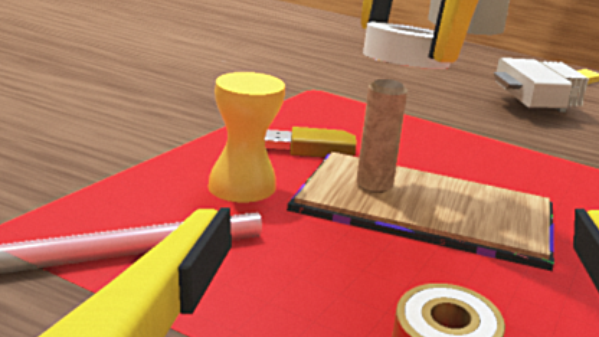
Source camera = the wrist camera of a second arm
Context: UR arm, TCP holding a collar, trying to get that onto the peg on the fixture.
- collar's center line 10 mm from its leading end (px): (410, 35)
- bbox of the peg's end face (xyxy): [374, 78, 403, 88]
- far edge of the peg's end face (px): (389, 79)
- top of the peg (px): (388, 83)
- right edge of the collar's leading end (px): (449, 66)
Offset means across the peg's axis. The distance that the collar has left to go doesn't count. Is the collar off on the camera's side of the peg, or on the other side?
the other side
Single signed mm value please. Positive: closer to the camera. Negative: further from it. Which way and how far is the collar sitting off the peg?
-4.4
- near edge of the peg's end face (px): (388, 88)
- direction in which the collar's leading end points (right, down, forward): [-0.16, 0.98, 0.13]
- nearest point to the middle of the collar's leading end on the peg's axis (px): (391, 61)
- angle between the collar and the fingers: 5.9°
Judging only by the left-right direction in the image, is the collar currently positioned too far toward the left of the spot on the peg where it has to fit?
No
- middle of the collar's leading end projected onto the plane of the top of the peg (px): (403, 82)
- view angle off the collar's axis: 82.5°
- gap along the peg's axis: 9.6 mm
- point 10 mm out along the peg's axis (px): (392, 59)
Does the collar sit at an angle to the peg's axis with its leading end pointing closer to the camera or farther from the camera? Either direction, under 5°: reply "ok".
closer
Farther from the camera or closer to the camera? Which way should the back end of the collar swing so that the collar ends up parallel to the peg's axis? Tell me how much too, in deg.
7.8° closer
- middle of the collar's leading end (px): (406, 60)
